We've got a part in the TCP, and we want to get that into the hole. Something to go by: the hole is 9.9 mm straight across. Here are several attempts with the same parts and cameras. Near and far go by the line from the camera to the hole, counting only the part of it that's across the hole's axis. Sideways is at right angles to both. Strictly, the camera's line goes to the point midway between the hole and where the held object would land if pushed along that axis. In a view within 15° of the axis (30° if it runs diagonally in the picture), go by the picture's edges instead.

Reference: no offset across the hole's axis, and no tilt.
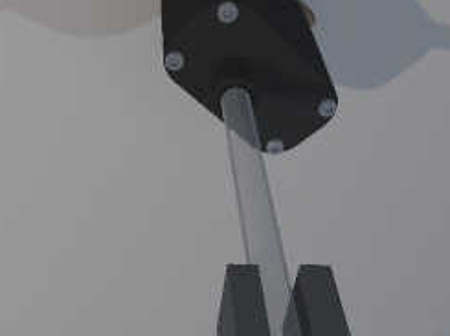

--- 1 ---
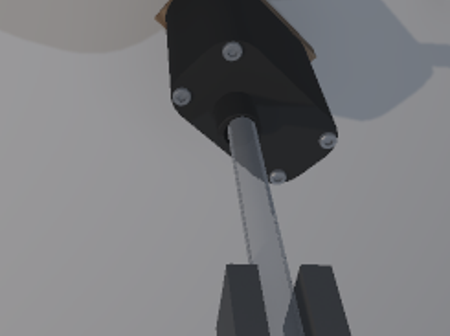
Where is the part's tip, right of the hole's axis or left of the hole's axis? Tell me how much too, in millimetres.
Right, 0.8 mm
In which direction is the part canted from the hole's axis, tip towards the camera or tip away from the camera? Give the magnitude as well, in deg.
Away, 7 degrees
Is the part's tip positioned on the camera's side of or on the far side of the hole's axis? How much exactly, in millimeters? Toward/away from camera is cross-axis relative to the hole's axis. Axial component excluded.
Camera's side, 2.2 mm

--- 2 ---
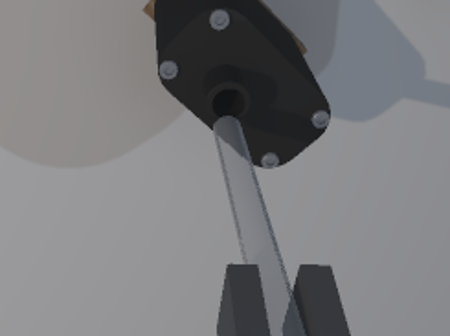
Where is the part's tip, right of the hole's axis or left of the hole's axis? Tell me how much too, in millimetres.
Left, 2.3 mm
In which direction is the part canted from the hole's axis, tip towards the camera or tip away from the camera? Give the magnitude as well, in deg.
0 degrees
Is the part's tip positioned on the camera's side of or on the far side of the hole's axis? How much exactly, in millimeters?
Far side, 7.5 mm

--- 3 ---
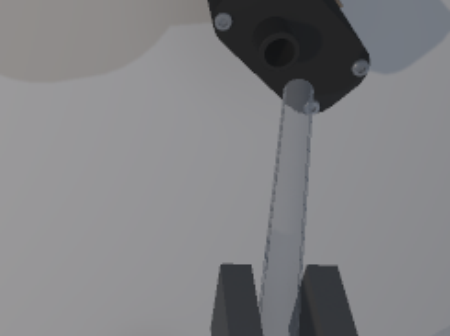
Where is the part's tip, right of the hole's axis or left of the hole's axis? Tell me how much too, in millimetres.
Right, 1.0 mm
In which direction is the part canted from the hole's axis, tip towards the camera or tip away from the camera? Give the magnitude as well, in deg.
Towards, 1 degree
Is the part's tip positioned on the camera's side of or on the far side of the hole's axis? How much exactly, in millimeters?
Camera's side, 1.8 mm

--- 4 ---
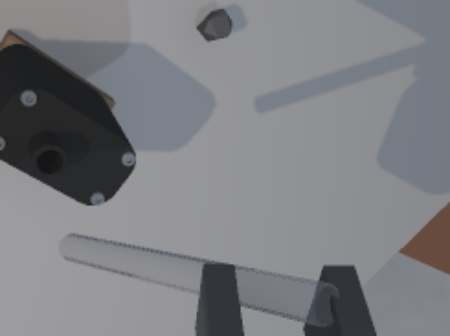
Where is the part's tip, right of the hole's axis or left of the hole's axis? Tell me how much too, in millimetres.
Left, 1.8 mm
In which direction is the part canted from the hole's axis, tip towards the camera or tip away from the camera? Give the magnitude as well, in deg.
Away, 17 degrees
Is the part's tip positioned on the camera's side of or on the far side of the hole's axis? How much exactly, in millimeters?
Far side, 1.0 mm

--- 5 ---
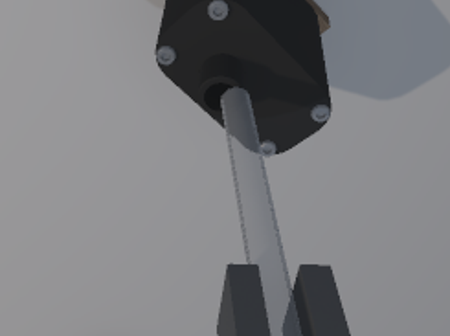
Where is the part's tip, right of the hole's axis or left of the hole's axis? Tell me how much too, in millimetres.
Right, 4.3 mm
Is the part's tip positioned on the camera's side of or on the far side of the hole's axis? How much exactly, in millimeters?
Far side, 0.3 mm
